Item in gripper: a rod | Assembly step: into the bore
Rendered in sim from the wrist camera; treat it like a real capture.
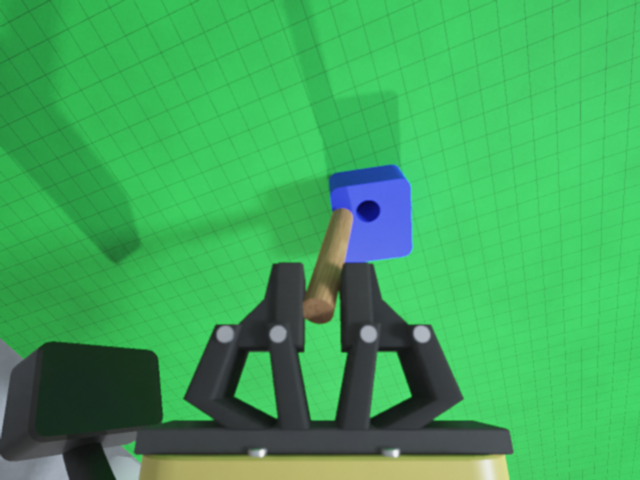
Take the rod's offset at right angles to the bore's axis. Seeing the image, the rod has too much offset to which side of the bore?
The left

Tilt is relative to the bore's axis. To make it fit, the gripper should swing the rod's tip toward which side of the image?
Left

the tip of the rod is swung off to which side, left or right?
right

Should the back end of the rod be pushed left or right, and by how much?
Right, 10°
